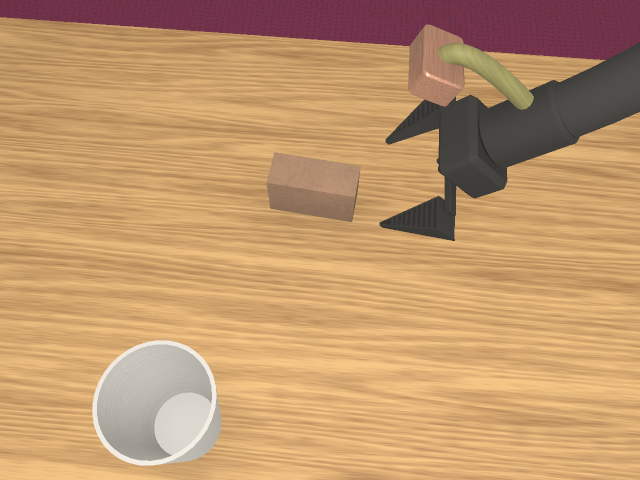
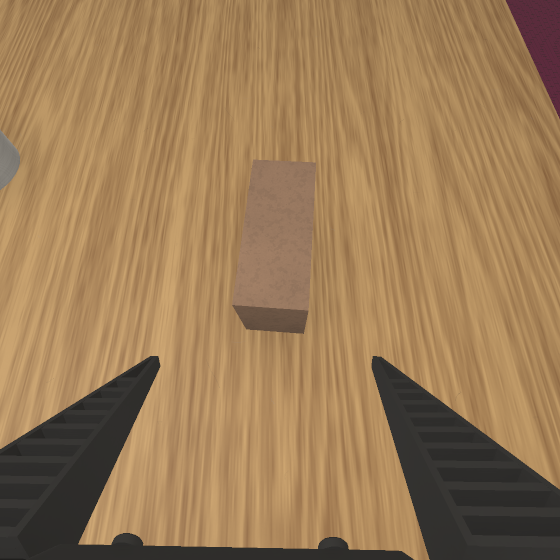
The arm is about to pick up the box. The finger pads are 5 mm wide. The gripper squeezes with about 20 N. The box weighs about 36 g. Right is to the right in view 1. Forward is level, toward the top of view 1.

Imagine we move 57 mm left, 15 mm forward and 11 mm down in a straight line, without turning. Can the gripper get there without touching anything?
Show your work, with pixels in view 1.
Path of the gripper's tip: (384, 182) to (321, 174)
Height above the table: 55 mm to 44 mm
Nothing is in the way.
Answer: Yes
